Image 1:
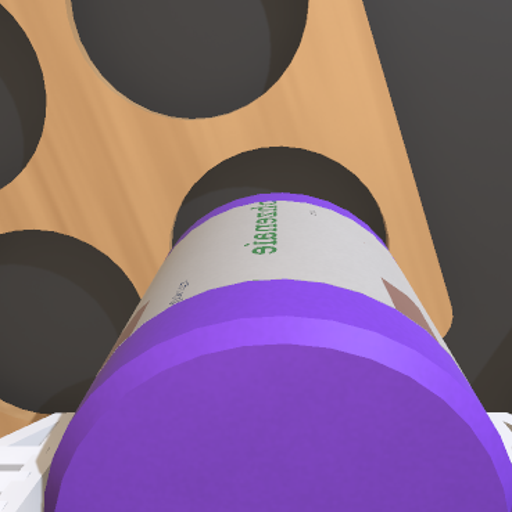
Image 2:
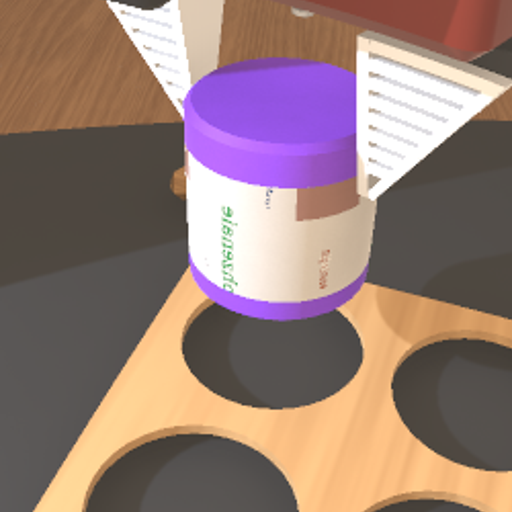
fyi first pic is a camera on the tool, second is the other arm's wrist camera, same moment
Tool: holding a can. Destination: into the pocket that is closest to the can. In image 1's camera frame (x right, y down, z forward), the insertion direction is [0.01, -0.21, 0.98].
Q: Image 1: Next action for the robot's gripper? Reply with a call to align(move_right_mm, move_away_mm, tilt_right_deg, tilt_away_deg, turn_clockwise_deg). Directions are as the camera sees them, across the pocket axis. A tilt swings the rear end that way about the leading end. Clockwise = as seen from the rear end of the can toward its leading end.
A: align(0.0, -1.2, 0, 0, 0)

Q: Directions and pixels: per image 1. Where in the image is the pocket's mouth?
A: (279, 255)

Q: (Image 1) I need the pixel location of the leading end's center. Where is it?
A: (279, 310)

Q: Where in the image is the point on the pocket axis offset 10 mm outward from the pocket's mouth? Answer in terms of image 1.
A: (279, 269)

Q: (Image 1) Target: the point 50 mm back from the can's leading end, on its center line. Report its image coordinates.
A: (280, 495)

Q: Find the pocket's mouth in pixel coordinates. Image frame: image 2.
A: (273, 340)

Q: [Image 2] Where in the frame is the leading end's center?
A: (278, 264)

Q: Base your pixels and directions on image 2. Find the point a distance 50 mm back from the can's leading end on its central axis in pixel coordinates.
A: (284, 121)

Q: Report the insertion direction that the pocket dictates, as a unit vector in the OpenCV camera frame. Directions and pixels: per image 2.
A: [0.00, 0.68, 0.73]

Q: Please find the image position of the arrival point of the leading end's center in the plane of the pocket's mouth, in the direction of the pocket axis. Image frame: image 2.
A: (275, 338)

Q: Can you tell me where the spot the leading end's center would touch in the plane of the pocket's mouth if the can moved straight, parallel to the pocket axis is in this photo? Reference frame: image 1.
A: (279, 259)
